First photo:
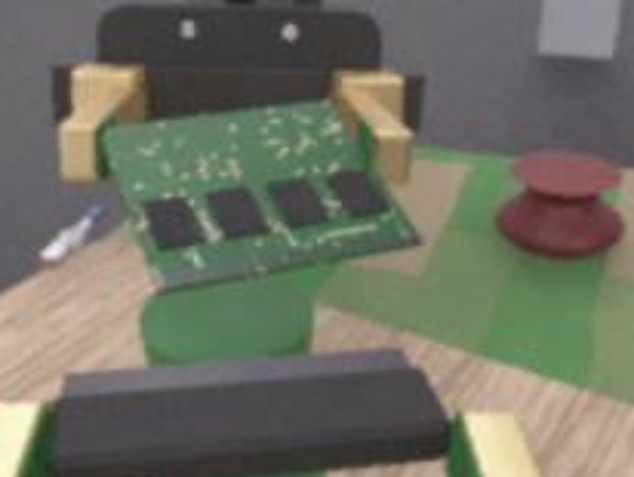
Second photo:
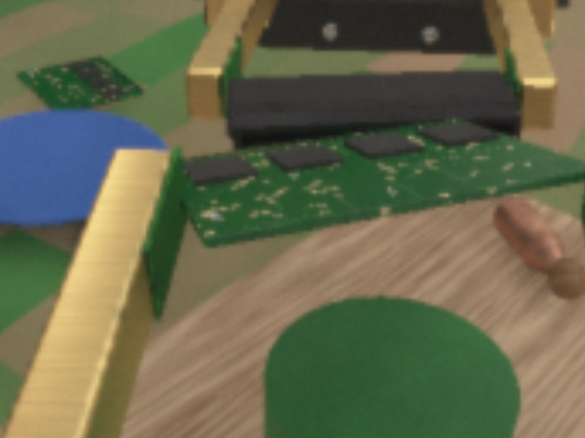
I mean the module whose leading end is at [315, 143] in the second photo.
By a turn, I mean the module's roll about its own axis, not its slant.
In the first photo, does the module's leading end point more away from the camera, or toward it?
toward

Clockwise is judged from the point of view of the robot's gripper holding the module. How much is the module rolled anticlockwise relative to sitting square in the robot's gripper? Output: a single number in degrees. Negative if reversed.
+5
